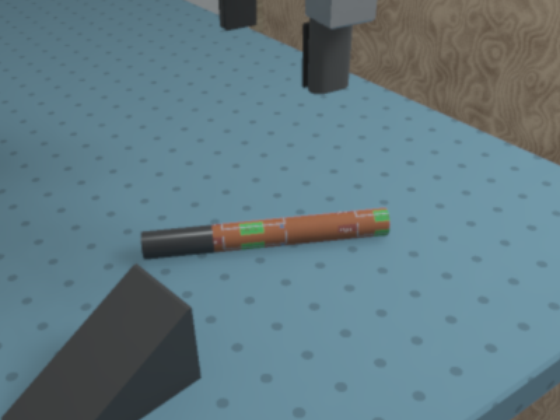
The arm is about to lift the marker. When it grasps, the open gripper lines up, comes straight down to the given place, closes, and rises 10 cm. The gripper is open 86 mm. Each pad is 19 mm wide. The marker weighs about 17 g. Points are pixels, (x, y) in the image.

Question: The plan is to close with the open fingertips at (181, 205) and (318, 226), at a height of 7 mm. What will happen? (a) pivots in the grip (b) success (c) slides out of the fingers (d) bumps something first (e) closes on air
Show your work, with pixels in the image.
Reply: Way in: a finger hits the marker at (320, 217).
Answer: d
